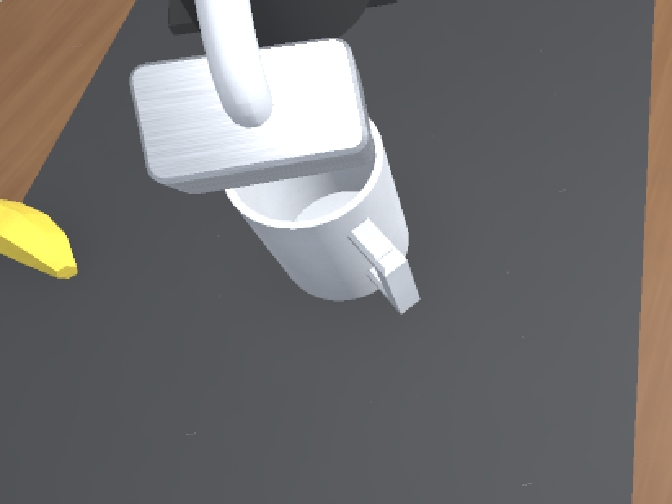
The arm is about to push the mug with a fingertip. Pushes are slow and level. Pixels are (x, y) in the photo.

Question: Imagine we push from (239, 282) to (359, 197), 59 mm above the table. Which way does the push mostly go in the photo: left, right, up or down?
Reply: right

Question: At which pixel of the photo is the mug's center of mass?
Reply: (337, 219)

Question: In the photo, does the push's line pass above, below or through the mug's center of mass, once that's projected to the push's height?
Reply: Below it

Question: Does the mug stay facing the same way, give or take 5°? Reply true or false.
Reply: false
